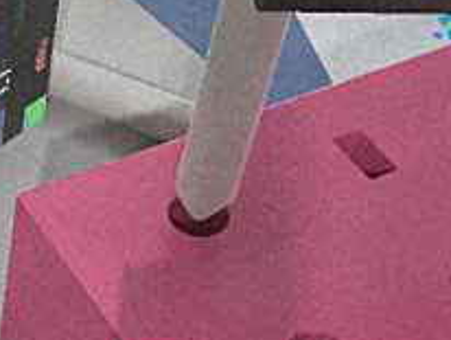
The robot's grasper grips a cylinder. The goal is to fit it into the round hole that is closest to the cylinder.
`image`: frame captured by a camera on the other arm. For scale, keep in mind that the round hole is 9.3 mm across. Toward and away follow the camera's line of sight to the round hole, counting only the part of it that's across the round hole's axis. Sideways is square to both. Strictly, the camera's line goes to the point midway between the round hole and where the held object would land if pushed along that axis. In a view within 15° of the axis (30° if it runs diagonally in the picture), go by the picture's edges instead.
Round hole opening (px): (198, 214)
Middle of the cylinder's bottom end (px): (198, 213)
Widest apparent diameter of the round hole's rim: 63 px
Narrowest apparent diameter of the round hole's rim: 44 px
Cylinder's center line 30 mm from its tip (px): (242, 57)
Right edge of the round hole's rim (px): (229, 221)
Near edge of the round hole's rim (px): (192, 235)
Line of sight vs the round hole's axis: 45.2°
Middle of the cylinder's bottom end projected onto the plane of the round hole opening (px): (198, 214)
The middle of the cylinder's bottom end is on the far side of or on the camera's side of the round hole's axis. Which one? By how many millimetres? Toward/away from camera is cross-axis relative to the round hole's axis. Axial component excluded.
Far side, 0.1 mm
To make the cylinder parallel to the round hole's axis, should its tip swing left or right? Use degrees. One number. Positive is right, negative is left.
0.2
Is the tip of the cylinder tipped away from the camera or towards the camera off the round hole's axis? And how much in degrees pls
0.0°
